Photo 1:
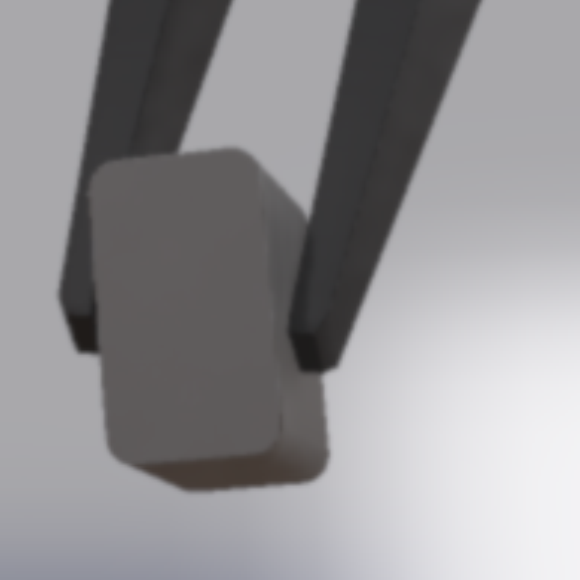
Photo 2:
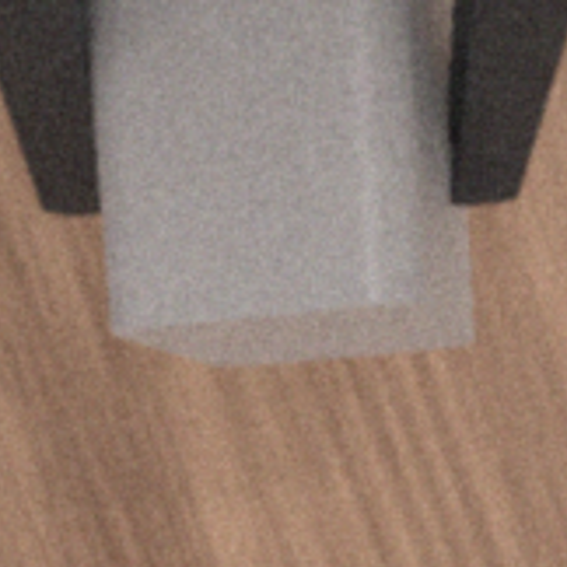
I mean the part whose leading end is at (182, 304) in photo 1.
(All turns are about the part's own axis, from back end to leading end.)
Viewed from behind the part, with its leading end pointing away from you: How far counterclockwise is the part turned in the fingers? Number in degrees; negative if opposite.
-11
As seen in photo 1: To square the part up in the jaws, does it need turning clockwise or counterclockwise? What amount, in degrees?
Clockwise, 11 deg
